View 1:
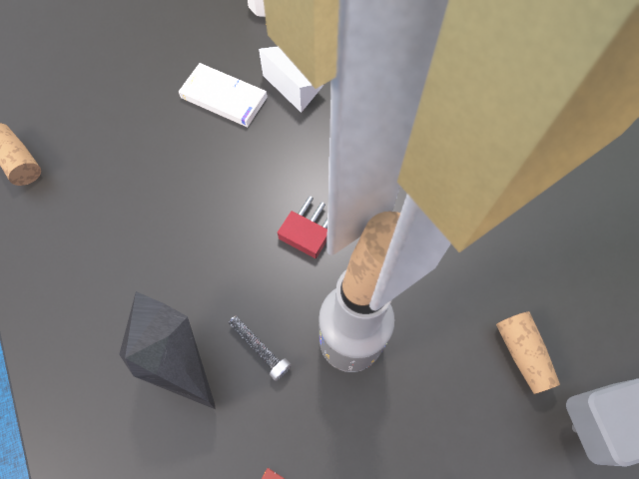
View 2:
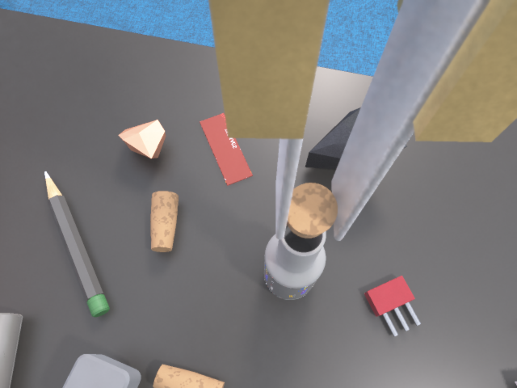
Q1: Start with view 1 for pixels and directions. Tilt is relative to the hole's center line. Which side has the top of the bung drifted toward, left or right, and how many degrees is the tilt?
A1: Right, 9°

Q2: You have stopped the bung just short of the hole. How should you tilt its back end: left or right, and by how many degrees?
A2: Left, 9°

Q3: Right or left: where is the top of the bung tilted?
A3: right

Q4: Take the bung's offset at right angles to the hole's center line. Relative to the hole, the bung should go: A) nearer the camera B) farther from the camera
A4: B

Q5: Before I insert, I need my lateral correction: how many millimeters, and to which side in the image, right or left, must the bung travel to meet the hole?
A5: 1.5 mm, right

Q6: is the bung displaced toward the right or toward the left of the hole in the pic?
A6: toward the left

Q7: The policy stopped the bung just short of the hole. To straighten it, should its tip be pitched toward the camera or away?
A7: Its tip should be pitched away from the camera.
